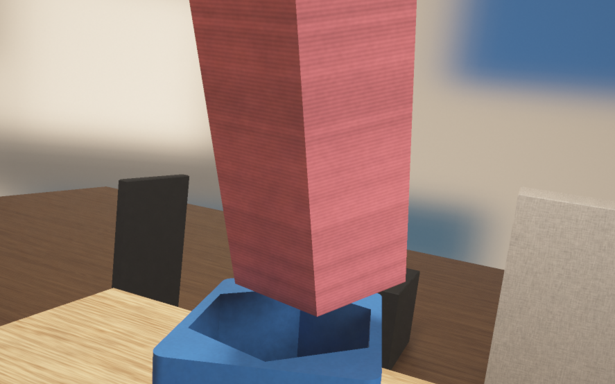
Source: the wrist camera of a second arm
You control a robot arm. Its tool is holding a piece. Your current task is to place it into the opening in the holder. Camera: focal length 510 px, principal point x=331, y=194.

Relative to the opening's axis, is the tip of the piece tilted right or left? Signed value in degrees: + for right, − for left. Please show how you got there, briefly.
Tip at x=322, y=258
50 mm back along its center line: x=308, y=15
If it were straight, that would be at x=339, y=17
The difference has a component of 31.2 px left
At about 5.43 px/mm, that's 31.2 / 5.43 = 5.7 mm
Its rear end leans asin(5.7 / 50) = 7° that way, so its tip points right
Answer: 7
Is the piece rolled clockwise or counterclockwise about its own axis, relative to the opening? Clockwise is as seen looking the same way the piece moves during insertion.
Counterclockwise
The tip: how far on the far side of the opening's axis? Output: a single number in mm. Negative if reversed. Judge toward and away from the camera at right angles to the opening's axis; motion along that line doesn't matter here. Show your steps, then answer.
Tip at x=322, y=258, opening at x=286, y=317
Gap along the axis ≈ 13.9 mm
Pushed straight in, it lands at x=317, y=320
Its miss has a component of 0.4 px toward the camera
Scale that way ≈ 1.76 px/mm
Offset = 0.4 / 1.76 = 0.2 mm
Answer: -0.2
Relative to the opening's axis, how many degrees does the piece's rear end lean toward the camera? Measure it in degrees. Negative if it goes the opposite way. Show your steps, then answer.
If it were straight, the piece would be seen about 75° from end-on
It's seen about 54° from end-on
Its rear end leans 75 - 54 = 21° toward the camera, so its tip points away from the camera
Answer: 21
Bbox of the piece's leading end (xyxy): [244, 217, 397, 312]
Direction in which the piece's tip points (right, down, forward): [0.04, 0.88, 0.48]
